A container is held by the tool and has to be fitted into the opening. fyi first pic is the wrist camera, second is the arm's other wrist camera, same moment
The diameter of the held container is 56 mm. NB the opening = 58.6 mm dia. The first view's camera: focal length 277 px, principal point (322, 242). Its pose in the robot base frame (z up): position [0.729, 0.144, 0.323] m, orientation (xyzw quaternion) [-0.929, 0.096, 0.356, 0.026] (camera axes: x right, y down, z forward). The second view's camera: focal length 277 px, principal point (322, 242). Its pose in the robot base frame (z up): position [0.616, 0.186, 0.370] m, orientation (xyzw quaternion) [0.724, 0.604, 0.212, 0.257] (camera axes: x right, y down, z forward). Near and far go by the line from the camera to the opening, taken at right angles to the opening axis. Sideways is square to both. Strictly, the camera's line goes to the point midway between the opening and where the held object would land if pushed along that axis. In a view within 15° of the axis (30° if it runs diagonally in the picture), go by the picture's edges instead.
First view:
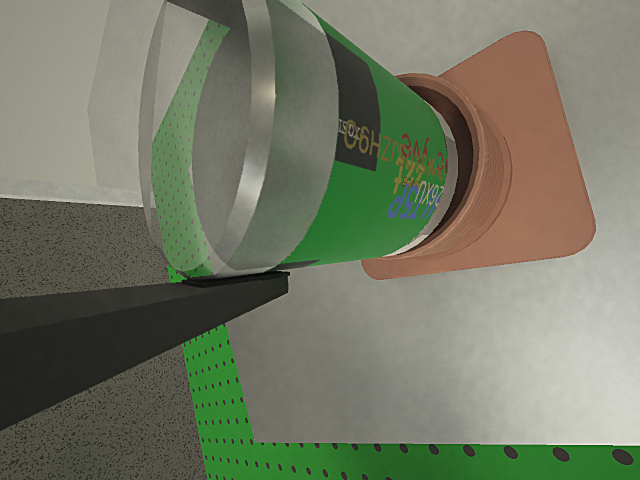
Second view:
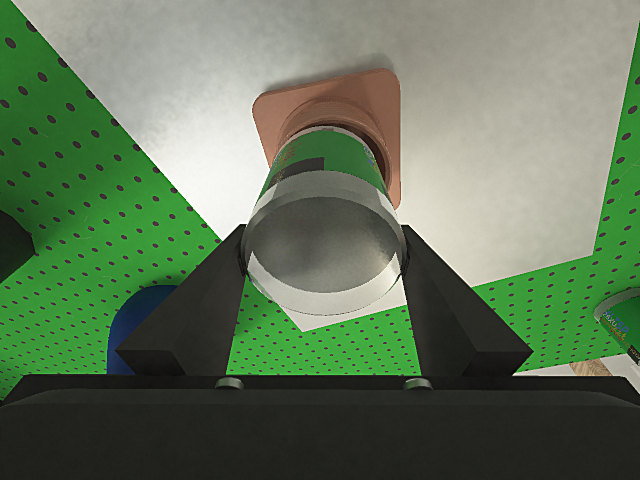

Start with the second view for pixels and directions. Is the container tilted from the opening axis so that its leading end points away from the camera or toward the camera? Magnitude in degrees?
away, 2°
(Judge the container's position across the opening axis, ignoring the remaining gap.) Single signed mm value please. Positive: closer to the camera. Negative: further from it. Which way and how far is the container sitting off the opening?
1.4
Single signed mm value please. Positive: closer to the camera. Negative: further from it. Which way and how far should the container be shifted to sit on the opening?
-1.4
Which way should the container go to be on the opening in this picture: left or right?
right
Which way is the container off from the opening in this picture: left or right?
left
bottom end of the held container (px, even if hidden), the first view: (378, 179)
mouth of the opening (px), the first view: (382, 170)
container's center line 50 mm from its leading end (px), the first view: (262, 151)
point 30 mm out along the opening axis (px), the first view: (329, 151)
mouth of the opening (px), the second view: (331, 181)
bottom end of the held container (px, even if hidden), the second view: (324, 179)
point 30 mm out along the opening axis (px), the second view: (332, 211)
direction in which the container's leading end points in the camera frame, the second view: [0.02, -0.60, 0.80]
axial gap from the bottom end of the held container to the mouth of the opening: 1.1 mm
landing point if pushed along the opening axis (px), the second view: (324, 178)
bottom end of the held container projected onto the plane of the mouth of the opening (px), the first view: (380, 180)
